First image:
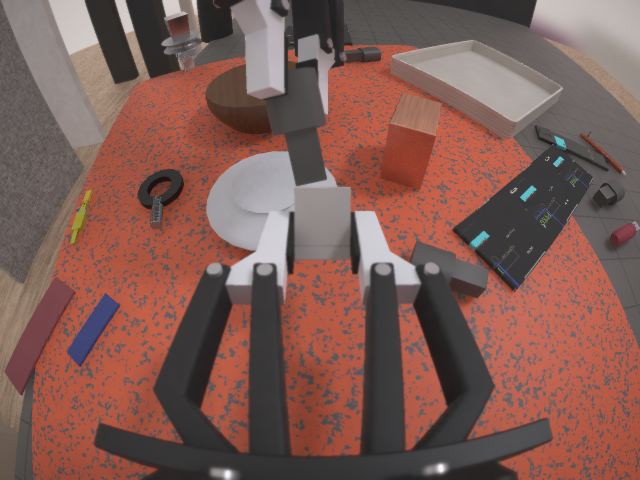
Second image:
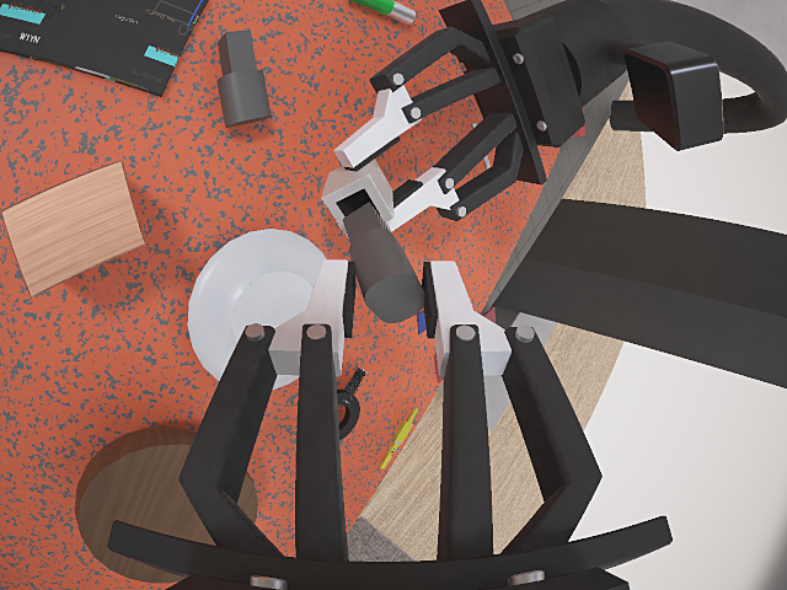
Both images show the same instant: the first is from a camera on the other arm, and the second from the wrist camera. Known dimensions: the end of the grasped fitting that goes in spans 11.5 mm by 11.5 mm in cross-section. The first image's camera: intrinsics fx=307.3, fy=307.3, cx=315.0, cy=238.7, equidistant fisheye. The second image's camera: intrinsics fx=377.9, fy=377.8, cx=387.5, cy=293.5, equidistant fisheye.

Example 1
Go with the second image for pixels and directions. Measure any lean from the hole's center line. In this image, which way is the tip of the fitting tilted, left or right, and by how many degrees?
Left, 15.4 degrees

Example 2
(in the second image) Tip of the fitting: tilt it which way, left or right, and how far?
15.4° to the right

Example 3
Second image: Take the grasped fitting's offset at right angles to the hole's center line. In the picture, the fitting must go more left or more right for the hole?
More left

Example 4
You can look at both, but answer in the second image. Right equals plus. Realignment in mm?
-2.4 mm

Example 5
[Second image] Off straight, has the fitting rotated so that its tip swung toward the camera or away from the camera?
Toward the camera

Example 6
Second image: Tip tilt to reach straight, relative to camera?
4.0° away from the camera.

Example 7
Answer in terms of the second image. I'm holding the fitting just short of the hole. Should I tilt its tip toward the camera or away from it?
Away from the camera.

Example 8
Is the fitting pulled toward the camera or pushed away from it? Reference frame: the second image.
pushed

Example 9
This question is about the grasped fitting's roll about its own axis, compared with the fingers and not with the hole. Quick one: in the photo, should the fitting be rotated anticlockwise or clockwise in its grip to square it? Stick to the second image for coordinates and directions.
It should be rotated clockwise in its grip.

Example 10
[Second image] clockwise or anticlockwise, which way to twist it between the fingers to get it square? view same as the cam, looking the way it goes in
clockwise

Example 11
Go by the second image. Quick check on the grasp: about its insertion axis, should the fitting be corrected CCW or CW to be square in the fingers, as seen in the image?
CW
